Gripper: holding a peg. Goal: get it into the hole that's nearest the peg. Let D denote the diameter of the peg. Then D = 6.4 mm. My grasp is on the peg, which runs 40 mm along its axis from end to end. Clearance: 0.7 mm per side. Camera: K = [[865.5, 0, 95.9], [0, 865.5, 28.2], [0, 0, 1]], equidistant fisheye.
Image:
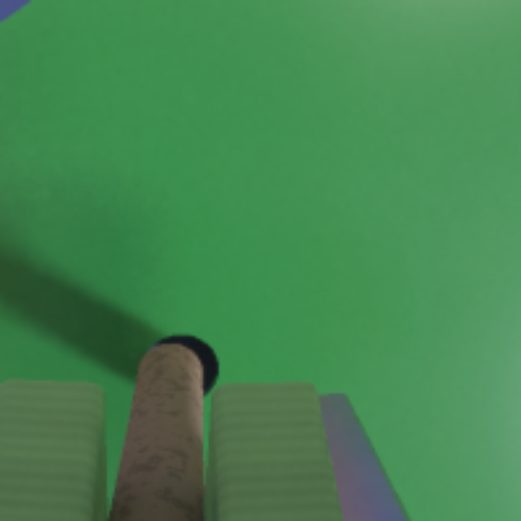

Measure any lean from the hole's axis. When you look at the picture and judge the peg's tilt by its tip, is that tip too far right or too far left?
The tip is too far right.
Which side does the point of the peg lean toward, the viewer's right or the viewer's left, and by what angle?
The viewer's right, 2°
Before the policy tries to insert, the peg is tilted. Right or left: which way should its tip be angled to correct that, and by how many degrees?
Left, 2 degrees
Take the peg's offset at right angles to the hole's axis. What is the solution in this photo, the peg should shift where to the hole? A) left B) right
B
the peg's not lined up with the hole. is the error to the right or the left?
to the left
